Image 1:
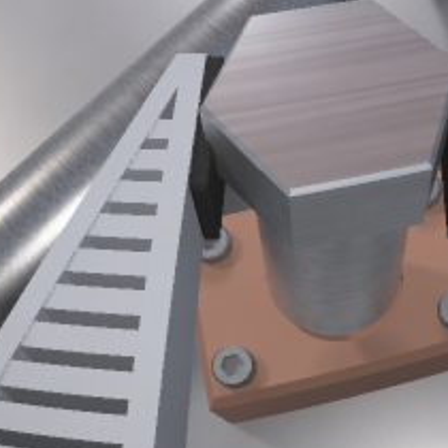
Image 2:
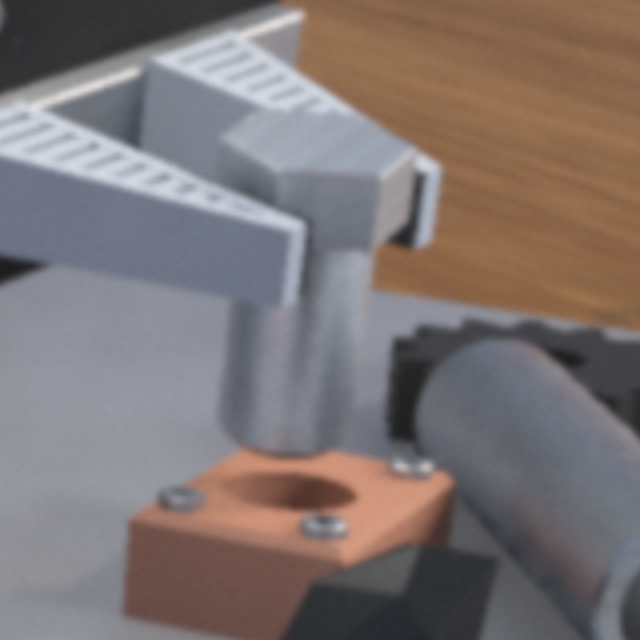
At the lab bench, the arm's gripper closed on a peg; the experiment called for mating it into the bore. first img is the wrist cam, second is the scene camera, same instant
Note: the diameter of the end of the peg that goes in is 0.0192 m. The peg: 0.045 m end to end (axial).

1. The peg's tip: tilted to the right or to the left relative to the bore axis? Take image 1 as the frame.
left
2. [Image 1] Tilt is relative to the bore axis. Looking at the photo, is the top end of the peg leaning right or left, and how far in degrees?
Right, 9°
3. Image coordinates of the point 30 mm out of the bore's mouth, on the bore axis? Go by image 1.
(313, 206)
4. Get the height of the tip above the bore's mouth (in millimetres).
7.6 mm
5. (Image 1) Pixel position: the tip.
(333, 280)
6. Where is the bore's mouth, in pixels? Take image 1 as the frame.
(340, 282)
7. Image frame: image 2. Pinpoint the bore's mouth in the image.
(289, 491)
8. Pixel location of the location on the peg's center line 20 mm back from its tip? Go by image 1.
(333, 211)
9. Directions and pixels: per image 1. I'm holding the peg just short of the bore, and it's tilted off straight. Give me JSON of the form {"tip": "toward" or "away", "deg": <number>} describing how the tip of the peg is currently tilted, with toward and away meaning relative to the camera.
{"tip": "toward", "deg": 5}
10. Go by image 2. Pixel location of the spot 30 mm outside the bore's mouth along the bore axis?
(306, 286)
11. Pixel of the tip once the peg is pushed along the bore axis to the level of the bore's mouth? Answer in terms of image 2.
(277, 487)
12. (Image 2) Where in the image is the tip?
(281, 436)
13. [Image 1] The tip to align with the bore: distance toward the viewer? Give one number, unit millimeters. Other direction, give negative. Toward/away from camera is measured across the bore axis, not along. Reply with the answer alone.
-2.1
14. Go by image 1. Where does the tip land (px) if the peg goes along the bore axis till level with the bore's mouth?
(339, 295)
